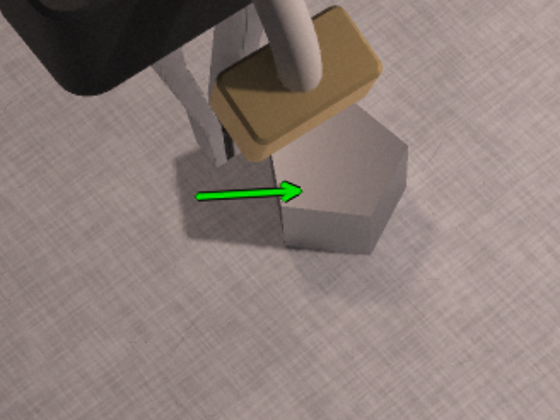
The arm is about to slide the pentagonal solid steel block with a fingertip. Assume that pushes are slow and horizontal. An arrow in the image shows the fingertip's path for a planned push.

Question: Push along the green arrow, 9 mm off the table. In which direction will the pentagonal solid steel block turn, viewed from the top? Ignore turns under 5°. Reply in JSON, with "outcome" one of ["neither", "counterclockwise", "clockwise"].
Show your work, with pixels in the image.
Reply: The push goes from (198, 196) to (297, 190).
In the image, it goes mostly right.
The center of mass is at (335, 178). Projected to the push's height, it's at (335, 190).
The push's line passes through the center of mass.
Pushing right, through the center of mass, slides it with almost no turn.
Answer: {"outcome": "neither"}
